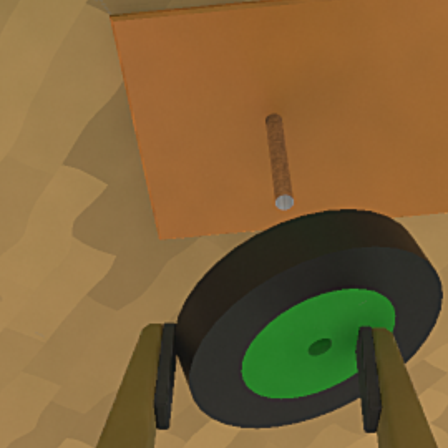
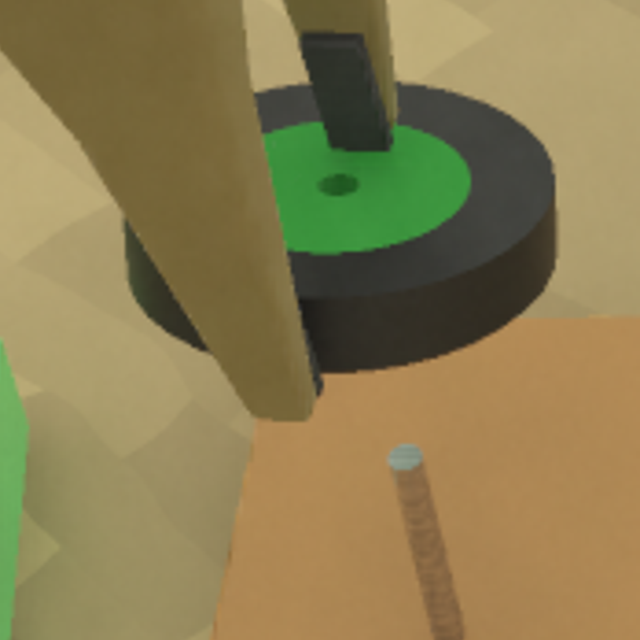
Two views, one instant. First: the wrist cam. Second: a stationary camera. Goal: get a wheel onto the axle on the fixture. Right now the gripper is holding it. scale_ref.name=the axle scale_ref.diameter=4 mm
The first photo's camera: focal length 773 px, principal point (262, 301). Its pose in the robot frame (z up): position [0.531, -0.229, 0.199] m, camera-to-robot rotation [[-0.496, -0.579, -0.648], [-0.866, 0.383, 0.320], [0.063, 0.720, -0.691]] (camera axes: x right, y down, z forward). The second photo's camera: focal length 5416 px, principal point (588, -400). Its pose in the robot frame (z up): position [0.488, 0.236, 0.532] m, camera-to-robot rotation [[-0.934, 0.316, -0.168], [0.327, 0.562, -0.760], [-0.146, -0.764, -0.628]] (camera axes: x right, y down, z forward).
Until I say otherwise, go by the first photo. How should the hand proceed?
Swing the wheel's tail end 16 degrees left and 6 degrees toward the camera, pivoting on its leading end. Shift the wheel 2 mm away from the camera. Then slide it straight on.

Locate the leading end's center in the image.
(298, 306)

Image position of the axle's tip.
(284, 202)

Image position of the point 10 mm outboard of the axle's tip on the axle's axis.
(288, 233)

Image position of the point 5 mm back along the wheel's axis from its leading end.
(309, 326)

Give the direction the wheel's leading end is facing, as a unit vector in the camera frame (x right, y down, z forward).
[-0.35, -0.72, 0.60]

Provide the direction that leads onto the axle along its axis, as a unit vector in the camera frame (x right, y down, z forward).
[-0.06, -0.72, 0.69]

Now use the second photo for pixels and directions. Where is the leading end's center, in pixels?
(342, 262)

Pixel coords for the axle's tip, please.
(405, 457)

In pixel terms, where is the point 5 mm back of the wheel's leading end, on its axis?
(340, 223)

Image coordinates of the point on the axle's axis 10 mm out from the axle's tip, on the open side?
(390, 398)

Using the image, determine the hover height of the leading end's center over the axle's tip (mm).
32 mm

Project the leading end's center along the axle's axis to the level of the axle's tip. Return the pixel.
(391, 457)

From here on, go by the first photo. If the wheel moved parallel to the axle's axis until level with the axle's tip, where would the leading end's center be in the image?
(284, 196)

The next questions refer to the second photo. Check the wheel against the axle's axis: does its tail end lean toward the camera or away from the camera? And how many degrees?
Away, 14 degrees
